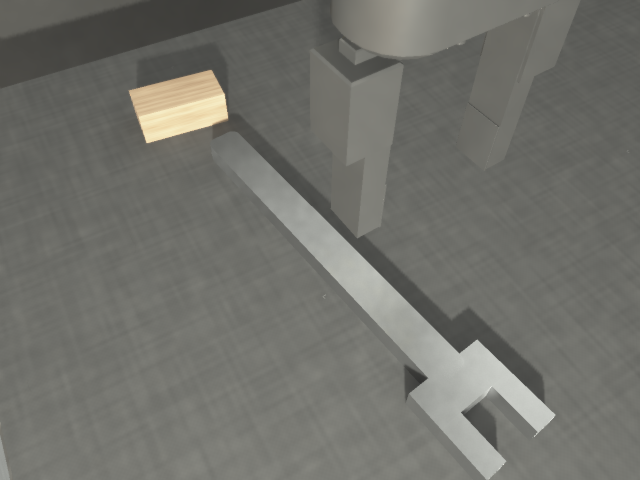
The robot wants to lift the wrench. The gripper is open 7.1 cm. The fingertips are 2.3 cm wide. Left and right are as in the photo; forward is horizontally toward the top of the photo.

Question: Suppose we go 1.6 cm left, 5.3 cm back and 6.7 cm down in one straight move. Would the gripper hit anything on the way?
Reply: No
